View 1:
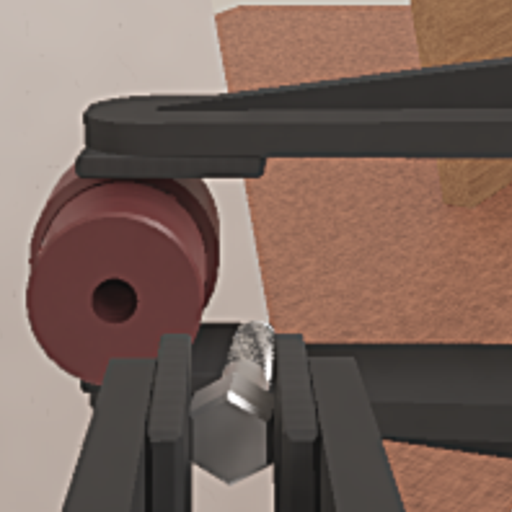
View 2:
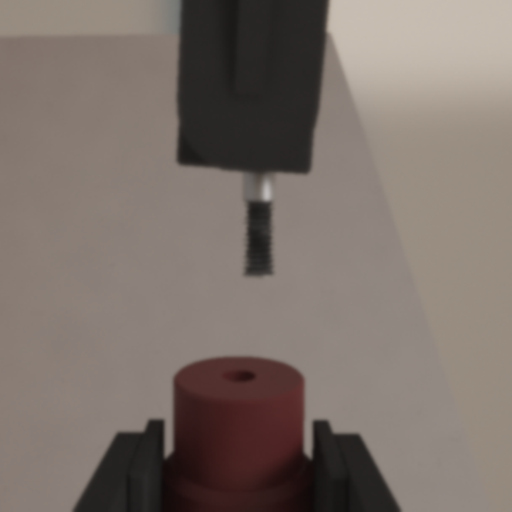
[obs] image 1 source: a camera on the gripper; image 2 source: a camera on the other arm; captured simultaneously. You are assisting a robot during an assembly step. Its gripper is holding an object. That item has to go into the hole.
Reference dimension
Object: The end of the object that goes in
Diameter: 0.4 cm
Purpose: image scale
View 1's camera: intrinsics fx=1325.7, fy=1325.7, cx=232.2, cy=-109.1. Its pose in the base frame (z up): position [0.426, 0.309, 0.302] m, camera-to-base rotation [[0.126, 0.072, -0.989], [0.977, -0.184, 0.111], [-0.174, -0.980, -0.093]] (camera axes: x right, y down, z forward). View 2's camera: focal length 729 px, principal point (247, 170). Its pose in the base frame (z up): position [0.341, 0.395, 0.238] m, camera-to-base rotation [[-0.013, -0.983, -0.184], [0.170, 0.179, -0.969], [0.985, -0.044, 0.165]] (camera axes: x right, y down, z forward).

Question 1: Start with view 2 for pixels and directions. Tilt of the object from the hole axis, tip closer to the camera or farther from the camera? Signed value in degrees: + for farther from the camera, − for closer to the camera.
-7

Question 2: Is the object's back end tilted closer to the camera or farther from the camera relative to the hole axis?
Farther

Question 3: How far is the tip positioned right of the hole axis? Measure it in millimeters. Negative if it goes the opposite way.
+2.3

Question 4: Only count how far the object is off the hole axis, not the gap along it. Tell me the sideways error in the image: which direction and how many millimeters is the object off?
Right, 2.3 mm

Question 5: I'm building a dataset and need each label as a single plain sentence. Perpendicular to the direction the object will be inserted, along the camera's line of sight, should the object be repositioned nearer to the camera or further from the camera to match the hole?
It should be repositioned further from the camera.

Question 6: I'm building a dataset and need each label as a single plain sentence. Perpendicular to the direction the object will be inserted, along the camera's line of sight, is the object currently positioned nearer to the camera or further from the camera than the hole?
It is positioned nearer to the camera.
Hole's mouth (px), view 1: (114, 301)
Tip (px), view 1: (256, 341)
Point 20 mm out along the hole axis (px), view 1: (94, 385)
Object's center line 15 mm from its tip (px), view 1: (235, 418)
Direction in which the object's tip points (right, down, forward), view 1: [0.13, -0.05, 0.99]
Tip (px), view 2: (258, 276)
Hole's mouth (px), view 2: (239, 375)
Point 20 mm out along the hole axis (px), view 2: (240, 228)
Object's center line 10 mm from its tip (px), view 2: (259, 189)
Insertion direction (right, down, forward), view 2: [-0.01, 1.00, 0.06]
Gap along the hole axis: 16.5 mm
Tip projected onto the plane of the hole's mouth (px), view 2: (257, 417)
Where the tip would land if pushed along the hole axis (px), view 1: (252, 277)

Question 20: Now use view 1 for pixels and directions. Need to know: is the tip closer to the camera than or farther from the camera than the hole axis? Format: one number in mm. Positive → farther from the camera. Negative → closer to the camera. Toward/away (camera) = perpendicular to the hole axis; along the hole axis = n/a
-3.7

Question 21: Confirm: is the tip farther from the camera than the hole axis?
No
